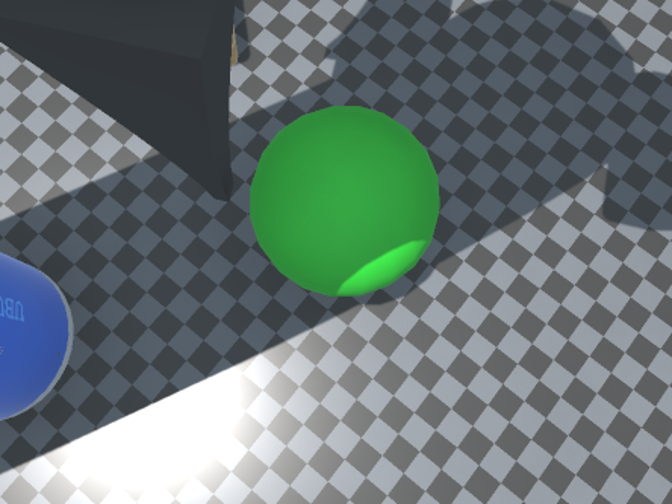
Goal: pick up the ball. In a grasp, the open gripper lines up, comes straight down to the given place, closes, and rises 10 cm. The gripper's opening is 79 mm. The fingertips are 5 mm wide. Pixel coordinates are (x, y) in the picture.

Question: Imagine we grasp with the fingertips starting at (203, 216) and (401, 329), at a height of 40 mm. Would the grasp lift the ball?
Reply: No.
